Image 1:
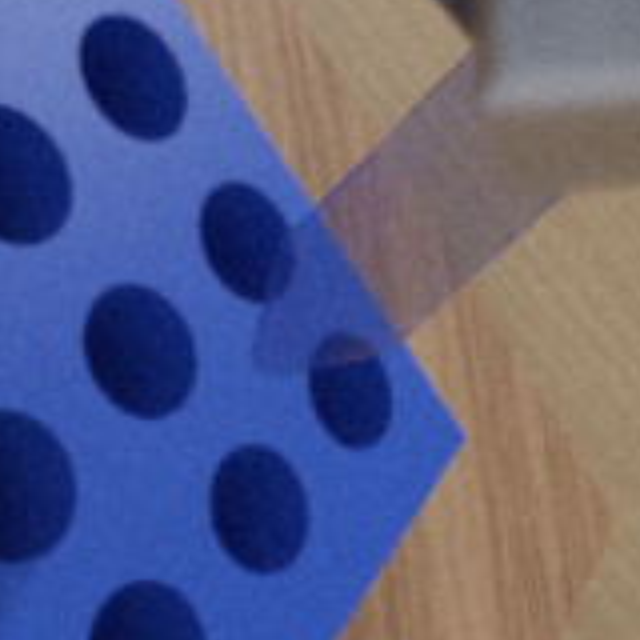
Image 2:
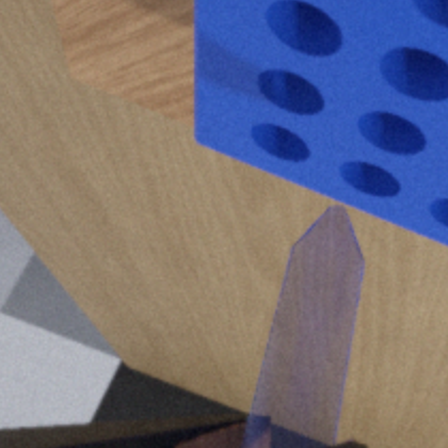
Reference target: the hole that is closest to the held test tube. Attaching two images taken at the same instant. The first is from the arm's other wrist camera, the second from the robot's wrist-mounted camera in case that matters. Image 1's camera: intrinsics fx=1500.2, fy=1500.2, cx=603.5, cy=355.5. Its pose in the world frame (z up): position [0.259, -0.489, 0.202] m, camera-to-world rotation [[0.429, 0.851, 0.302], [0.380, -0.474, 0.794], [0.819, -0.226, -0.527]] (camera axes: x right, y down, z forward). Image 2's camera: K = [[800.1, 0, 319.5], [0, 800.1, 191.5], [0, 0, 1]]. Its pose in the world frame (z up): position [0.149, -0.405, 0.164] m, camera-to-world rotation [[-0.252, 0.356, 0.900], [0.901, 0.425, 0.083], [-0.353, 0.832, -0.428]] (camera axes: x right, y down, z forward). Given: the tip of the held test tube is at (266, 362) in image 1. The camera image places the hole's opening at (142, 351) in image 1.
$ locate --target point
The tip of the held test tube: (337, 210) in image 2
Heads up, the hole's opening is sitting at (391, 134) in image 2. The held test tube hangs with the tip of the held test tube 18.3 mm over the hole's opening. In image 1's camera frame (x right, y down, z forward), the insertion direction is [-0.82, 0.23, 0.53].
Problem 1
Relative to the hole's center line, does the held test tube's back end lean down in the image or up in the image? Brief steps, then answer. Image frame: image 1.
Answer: Tip at (266, 362)
30 mm back along its center line: (463, 175)
If it were straight, that would be at (515, 283)
The difference has a component of 118.2 px up in the image
At about 11.87 px/mm, that's 118.2 / 11.87 = 10.0 mm
Its back end leans asin(10.0 / 30) = 19° that way, so its tip points down in the image
Answer: up

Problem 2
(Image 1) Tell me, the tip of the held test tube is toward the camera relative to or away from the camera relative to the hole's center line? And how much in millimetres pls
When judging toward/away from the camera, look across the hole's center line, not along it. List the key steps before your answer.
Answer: Image 1: tip at (266, 362), hole at (142, 351)
Image 2: tip at (337, 210), hole at (391, 134)
Let g be the gap along the axis, d the offset away from image 1's camera, and s the offset downward in image 1
s ≈ 4.9 mm
In image 1 it looks 10.3 mm out along the axis: 0.67 g + 0.74 d - 0.02 s = 10.3
In image 2 it looks -4.3 mm across the axis (right is positive): 0.91 d - 0.41 s = -4.3
Solving: g = 18.3 mm, d = -2.5 mm
Answer: toward, 2.5 mm

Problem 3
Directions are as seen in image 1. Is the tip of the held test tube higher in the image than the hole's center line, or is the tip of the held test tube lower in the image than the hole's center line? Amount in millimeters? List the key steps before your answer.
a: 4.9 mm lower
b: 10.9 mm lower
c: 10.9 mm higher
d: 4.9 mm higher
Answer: Tip at (266, 362), hole at (142, 351)
Gap along the axis ≈ 18.3 mm
Pushed straight in, it lands at (140, 402)
Its miss has a component of 48.4 px down in the image
Scale that way ≈ 9.83 px/mm
Offset = 48.4 / 9.83 = 4.9 mm
Answer: a
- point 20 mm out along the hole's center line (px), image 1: (279, 303)
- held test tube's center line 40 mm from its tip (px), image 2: (299, 393)
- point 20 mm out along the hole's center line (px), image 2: (357, 219)
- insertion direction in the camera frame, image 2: [0.35, -0.83, 0.43]
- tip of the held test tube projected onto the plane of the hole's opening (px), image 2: (368, 134)

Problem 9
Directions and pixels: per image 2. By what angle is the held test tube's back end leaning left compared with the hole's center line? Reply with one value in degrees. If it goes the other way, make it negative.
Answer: -8

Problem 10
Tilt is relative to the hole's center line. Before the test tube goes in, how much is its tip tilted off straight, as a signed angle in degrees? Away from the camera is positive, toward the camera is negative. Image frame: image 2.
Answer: +18°
